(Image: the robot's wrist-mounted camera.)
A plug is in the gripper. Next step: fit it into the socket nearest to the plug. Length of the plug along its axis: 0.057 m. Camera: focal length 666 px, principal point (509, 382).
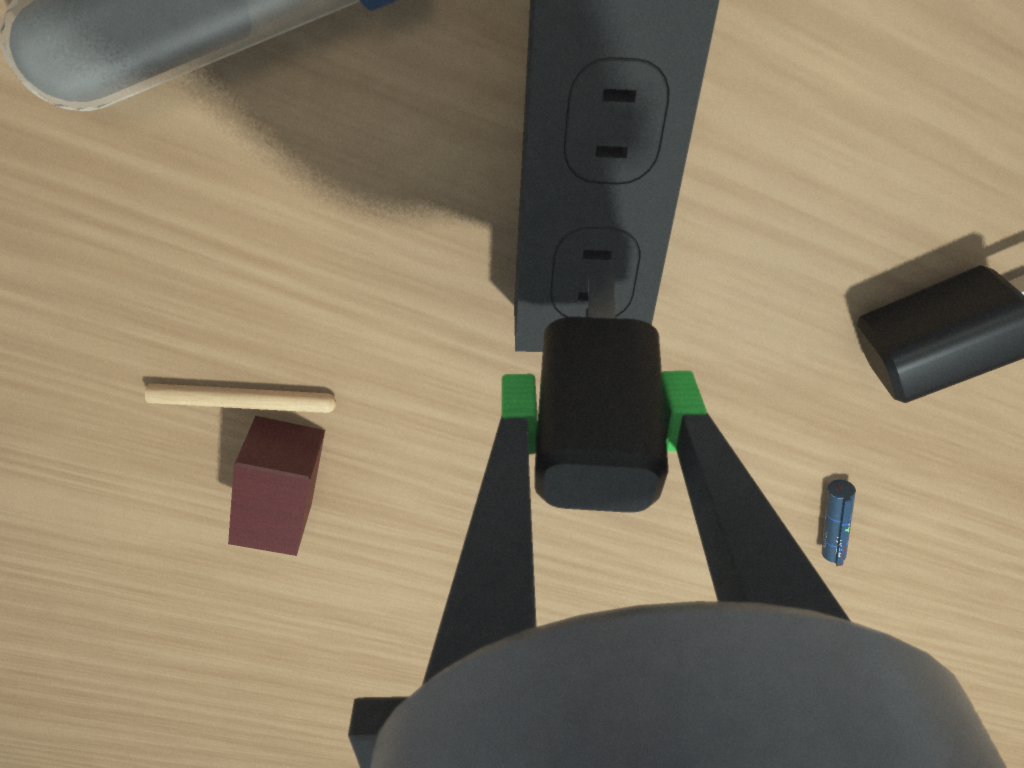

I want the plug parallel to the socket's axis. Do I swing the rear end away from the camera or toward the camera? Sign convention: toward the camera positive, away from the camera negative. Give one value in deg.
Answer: 12
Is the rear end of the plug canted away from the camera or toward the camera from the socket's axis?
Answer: Away
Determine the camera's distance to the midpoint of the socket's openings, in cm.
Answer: 18.2 cm
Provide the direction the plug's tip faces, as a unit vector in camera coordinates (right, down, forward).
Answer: [0.08, -0.79, 0.60]
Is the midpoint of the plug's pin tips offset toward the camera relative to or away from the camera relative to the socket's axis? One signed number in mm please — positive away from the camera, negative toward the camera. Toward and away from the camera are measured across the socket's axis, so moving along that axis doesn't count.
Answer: 1.2
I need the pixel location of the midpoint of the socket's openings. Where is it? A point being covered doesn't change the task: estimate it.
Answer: (594, 276)
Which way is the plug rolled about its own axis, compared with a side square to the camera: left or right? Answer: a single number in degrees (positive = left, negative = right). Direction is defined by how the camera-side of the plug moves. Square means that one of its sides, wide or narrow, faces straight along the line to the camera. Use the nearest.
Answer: -4
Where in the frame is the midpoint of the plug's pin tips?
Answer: (599, 293)
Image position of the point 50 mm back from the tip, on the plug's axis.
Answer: (599, 458)
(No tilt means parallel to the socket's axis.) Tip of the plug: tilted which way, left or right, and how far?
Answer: 9° to the right
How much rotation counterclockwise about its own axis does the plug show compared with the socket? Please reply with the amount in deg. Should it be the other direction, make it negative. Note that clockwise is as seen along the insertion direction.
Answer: 3
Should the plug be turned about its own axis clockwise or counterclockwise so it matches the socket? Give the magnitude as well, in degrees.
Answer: Clockwise, 3°
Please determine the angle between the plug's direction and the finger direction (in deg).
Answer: 15°
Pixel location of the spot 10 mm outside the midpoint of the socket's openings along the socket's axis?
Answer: (598, 295)
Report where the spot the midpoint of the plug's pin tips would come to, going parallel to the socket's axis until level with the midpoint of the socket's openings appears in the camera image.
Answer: (596, 280)
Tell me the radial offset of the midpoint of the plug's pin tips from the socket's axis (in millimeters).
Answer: 1.3 mm
